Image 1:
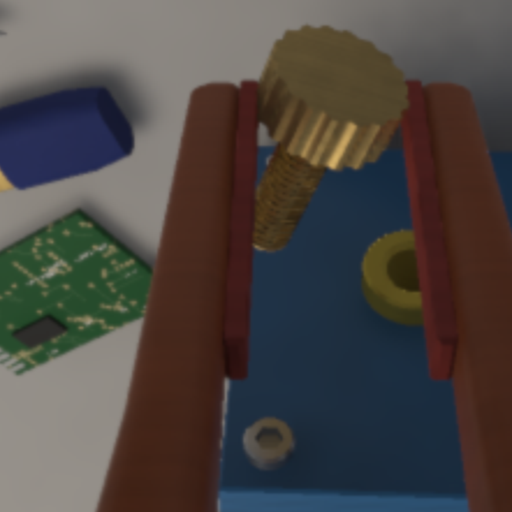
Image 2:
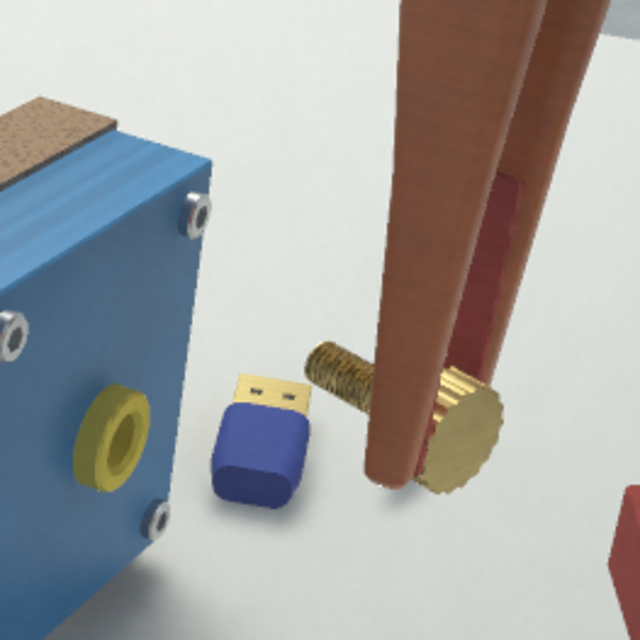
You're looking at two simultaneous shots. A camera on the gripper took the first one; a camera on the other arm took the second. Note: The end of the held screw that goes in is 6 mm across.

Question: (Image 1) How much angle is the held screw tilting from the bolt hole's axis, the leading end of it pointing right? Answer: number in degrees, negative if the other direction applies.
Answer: -19
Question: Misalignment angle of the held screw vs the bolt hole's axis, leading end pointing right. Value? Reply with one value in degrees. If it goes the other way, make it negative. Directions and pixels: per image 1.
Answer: -19
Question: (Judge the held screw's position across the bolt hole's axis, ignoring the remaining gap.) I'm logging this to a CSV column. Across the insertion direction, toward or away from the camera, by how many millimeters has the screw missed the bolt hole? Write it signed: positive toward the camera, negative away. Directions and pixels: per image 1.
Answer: 11
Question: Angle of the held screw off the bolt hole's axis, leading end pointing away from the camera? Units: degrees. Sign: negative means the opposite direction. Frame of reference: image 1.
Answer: 0
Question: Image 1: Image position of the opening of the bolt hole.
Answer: (414, 266)
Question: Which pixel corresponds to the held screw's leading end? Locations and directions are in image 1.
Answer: (265, 231)
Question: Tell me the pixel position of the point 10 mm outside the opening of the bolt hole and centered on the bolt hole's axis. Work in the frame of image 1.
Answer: (421, 213)
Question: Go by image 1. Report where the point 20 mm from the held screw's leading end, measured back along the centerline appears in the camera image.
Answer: (326, 105)
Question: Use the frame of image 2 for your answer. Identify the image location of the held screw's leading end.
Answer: (319, 361)
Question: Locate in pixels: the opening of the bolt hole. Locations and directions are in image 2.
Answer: (125, 443)
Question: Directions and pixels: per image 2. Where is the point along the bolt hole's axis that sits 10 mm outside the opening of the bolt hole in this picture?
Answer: (194, 469)
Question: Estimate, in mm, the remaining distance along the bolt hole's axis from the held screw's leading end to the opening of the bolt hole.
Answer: 17 mm
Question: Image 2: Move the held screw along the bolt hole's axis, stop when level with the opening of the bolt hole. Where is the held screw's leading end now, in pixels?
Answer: (203, 321)
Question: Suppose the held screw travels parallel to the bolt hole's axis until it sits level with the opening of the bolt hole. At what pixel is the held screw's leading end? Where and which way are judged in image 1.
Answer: (268, 325)
